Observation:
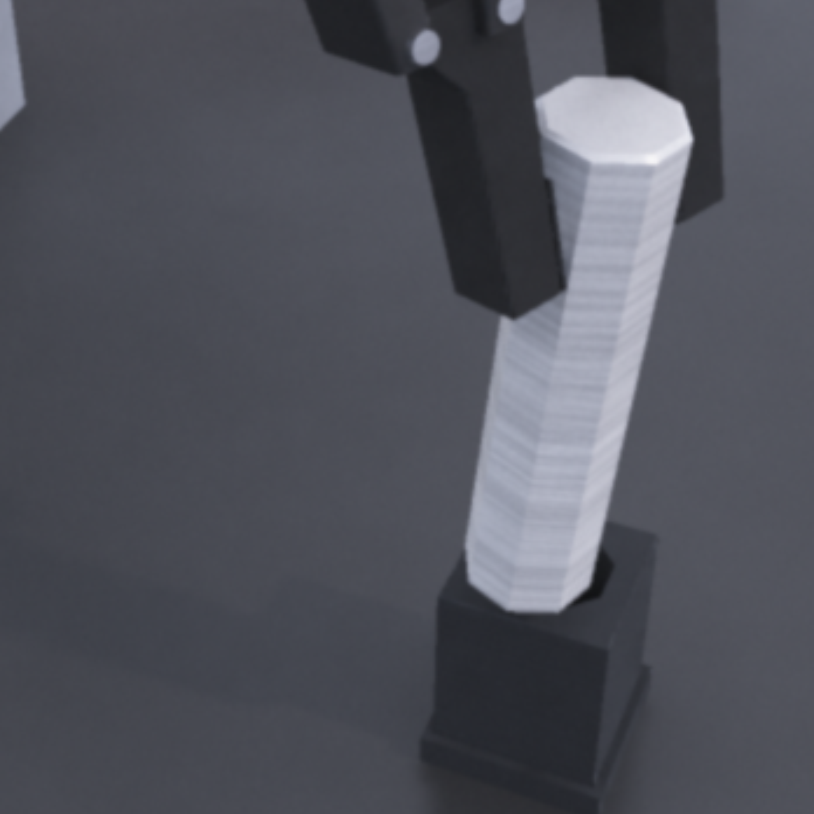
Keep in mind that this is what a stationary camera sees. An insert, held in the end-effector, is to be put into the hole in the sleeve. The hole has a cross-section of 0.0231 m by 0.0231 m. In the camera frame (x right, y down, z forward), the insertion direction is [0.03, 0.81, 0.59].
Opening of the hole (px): (550, 564)
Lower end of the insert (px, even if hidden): (526, 568)
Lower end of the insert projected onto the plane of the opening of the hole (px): (524, 595)
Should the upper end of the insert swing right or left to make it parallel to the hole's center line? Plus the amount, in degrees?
Left, 5°
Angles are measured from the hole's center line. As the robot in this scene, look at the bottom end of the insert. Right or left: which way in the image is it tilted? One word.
left
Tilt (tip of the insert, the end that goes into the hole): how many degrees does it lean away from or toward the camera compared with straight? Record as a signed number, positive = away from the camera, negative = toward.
4°
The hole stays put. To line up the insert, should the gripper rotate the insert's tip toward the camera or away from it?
Rotate the tip 4° toward the camera.
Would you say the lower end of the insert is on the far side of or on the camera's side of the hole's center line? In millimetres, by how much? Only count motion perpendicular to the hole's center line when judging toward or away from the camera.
Camera's side, 9 mm
